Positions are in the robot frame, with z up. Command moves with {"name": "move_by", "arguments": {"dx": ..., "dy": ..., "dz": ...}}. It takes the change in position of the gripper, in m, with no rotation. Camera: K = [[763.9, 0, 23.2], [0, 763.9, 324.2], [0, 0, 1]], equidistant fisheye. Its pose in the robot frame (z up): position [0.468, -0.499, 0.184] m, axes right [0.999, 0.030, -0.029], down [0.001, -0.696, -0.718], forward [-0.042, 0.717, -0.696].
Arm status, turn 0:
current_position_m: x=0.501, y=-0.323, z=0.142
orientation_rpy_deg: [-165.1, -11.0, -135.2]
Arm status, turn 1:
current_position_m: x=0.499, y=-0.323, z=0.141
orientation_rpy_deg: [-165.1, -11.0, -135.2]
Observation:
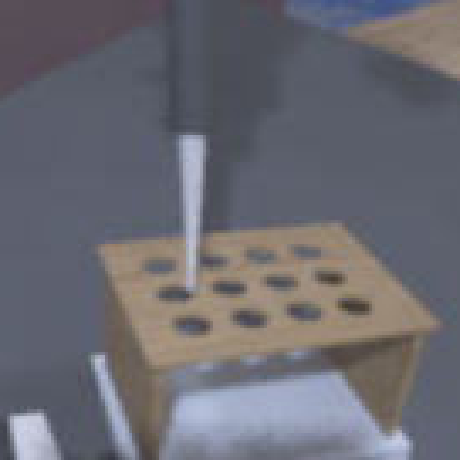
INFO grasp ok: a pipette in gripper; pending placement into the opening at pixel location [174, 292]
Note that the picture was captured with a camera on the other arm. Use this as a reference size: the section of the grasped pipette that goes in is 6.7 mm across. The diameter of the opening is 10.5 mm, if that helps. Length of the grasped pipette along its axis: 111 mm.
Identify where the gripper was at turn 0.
x=0.501, y=-0.323, z=0.142
